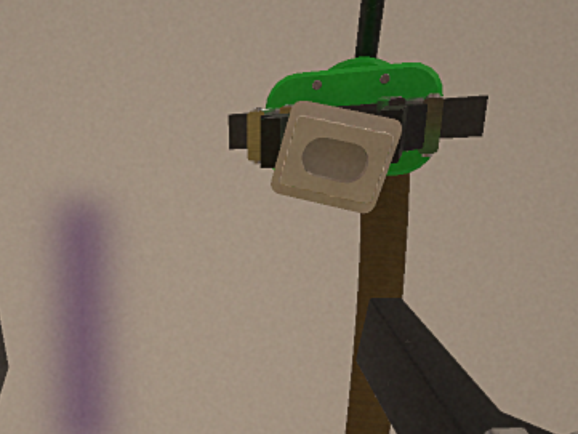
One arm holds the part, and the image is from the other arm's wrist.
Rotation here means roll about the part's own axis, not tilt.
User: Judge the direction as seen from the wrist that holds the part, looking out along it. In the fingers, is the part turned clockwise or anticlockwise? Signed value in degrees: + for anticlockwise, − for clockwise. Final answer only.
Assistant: 15

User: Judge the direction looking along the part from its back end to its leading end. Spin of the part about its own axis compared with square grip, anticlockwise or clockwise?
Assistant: Anticlockwise

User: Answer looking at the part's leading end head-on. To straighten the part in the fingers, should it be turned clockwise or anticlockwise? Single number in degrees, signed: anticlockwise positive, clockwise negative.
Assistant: 15
